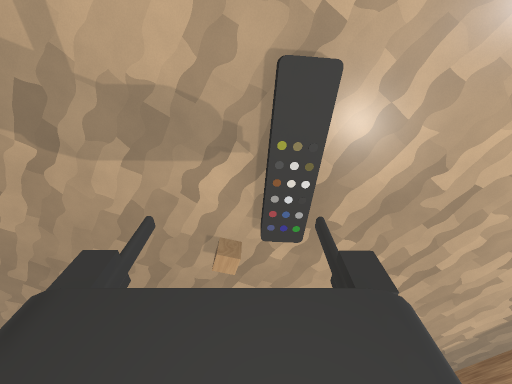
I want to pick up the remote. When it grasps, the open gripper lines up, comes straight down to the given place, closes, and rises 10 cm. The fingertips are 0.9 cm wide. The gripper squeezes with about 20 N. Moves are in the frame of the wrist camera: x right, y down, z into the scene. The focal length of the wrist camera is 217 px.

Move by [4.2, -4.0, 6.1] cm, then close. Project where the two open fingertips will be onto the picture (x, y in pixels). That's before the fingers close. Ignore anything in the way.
[238, 164] and [344, 165]

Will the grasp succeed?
Yes
